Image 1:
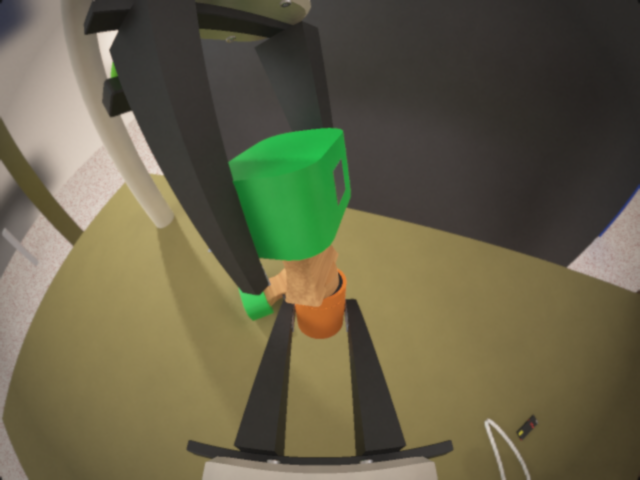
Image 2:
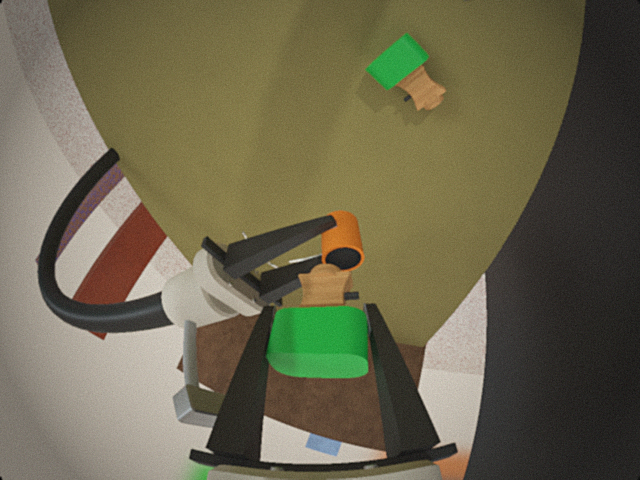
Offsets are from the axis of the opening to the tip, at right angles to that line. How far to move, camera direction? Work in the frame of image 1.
13.8 mm away from the camera.

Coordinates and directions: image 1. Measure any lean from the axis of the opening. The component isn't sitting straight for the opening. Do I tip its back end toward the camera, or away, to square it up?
Away

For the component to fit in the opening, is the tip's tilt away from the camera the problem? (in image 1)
Yes

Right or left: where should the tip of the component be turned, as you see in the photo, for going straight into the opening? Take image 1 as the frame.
left

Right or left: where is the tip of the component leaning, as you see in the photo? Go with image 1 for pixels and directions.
right

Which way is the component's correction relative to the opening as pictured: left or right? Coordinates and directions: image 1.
Right

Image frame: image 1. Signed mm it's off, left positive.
2.0 mm

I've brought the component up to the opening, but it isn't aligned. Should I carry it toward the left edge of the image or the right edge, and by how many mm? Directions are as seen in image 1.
The right edge, 2.0 mm
